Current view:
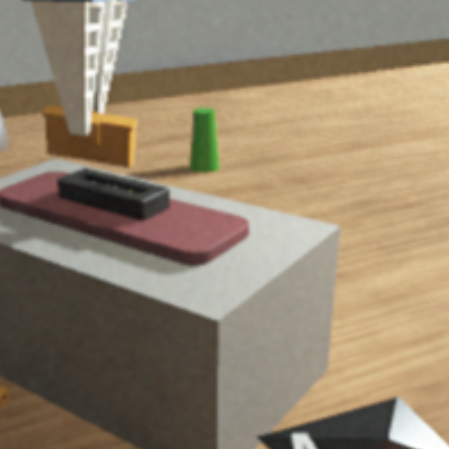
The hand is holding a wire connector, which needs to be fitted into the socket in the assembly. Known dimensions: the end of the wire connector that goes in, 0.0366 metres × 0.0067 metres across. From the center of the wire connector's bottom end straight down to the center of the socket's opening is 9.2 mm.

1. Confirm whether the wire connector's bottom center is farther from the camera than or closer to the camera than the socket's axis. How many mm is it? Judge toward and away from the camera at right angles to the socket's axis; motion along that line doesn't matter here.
Unclear from this view: somewhere between 2.0 mm farther and 14.0 mm farther. I'd look again from closer, or from another side.
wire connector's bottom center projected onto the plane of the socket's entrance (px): (91, 178)

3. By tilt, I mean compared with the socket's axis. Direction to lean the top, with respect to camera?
Away from the camera.

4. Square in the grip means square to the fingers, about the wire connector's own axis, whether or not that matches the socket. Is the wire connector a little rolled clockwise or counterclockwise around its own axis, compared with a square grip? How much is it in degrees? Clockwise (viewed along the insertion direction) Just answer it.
counterclockwise, 1°

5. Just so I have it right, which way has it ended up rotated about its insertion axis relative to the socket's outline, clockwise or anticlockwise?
Anticlockwise
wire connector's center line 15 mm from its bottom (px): (89, 125)
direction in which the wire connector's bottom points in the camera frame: [-0.06, 0.81, 0.59]
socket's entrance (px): (111, 183)
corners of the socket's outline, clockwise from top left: (74, 177), (85, 172), (151, 189), (140, 194)
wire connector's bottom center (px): (90, 157)
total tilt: 12°
